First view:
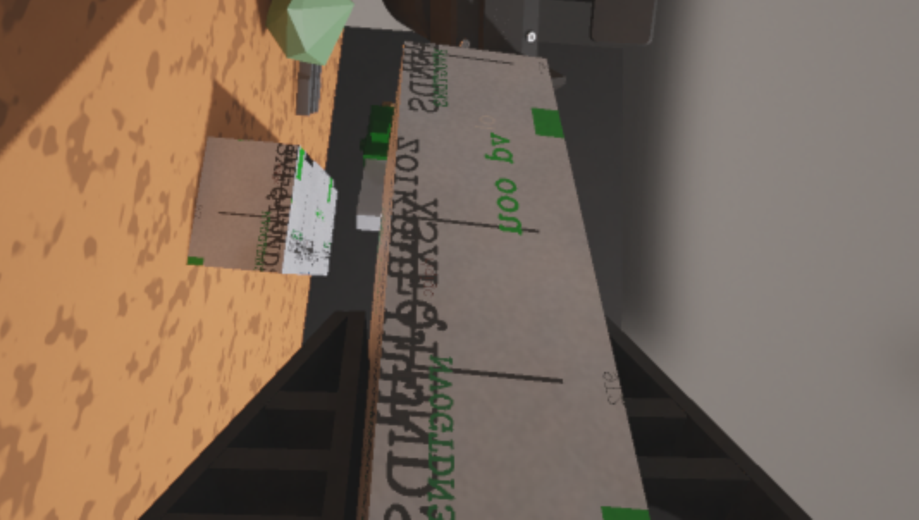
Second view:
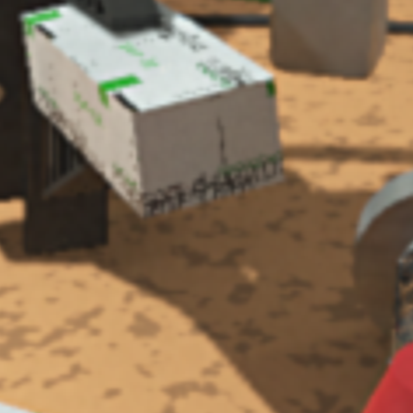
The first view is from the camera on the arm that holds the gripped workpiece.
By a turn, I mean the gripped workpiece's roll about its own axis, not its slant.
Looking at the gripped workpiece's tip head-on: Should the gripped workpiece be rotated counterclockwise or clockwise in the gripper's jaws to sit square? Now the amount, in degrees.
clockwise, 8°
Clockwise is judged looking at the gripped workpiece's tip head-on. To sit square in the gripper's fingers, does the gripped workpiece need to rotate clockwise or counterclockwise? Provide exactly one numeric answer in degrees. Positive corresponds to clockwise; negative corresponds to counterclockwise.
8
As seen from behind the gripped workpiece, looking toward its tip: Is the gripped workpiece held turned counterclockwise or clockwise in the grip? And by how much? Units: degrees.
clockwise, 8°
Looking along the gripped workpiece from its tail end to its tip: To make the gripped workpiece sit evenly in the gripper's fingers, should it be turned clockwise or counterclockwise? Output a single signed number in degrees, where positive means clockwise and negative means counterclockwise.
-8
